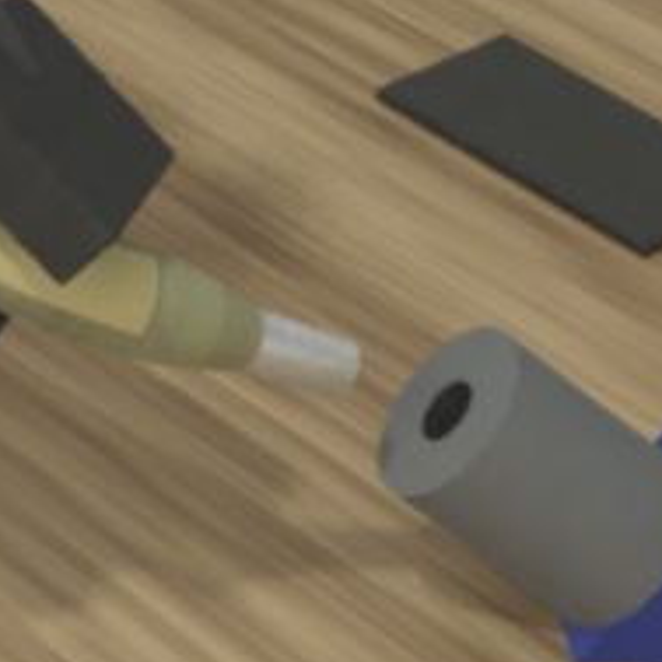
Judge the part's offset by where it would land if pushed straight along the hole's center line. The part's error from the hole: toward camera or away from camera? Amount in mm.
Toward camera, 1.7 mm.

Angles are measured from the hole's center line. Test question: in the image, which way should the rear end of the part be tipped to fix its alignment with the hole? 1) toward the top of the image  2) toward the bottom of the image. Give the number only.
1

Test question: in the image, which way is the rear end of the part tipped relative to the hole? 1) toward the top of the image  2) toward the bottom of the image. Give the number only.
2

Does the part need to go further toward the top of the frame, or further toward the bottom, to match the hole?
Further toward the top

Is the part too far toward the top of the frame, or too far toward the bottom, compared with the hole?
Too far toward the bottom

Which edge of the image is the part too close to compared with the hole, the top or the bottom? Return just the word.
bottom
